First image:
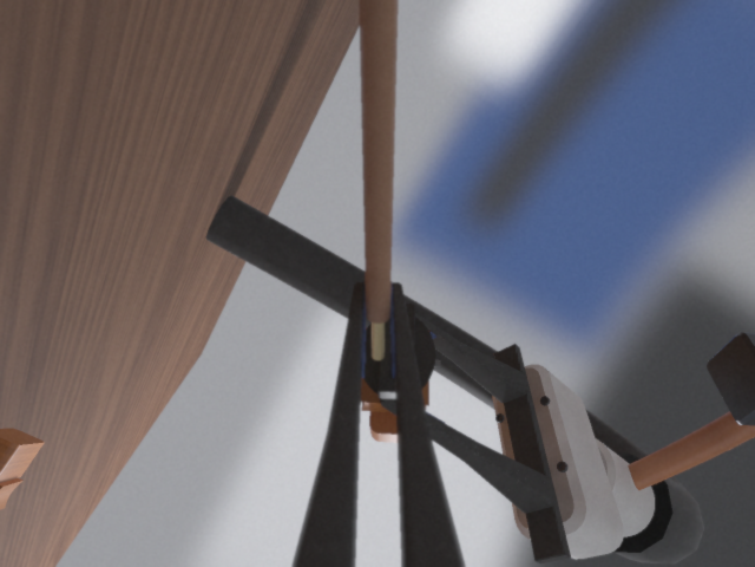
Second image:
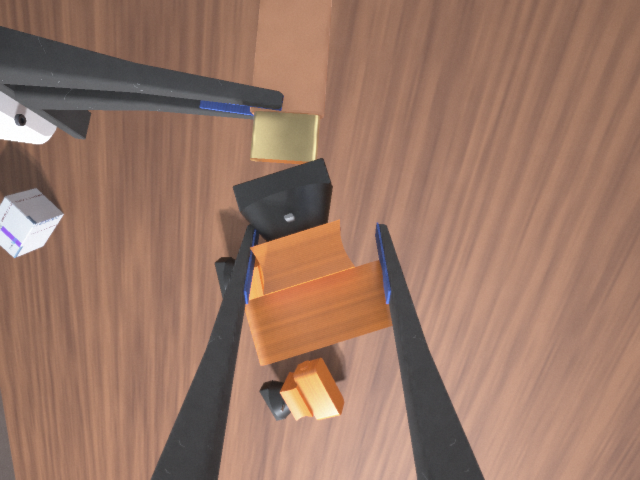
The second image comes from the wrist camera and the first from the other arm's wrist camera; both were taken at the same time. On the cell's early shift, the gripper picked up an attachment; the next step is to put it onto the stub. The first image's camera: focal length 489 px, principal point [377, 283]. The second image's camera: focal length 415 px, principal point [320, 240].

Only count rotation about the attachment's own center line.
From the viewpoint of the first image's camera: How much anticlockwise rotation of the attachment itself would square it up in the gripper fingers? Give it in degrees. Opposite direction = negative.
+4
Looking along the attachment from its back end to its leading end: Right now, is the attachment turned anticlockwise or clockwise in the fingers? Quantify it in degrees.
anticlockwise, 4°
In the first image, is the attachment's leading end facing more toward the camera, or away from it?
toward
